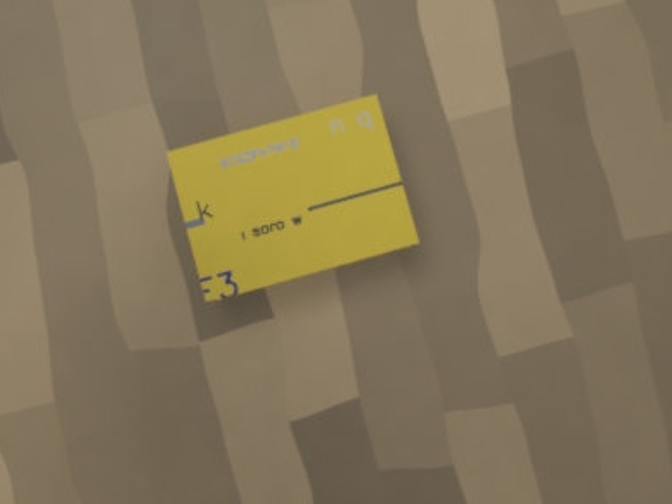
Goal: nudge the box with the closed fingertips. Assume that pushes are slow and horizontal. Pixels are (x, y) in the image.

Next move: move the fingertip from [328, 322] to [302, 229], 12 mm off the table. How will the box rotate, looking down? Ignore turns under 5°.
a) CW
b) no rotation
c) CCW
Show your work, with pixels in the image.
In the image, it goes mostly up.
The center of mass is at [294, 200].
The push's line passes through the center of mass.
Pushing up, through the center of mass, slides it with almost no turn.
Answer: b
